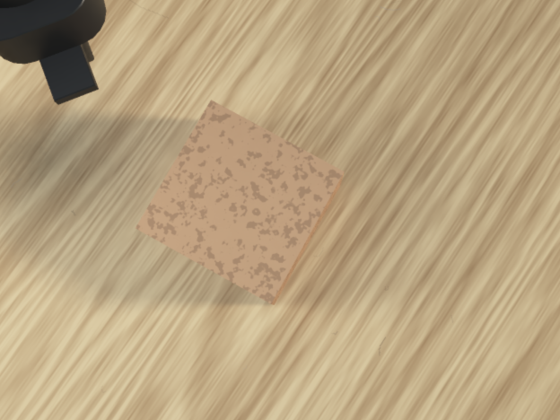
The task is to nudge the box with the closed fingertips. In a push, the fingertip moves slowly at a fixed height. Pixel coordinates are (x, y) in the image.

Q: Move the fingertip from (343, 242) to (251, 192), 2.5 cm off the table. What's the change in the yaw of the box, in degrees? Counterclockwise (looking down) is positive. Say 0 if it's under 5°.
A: 23
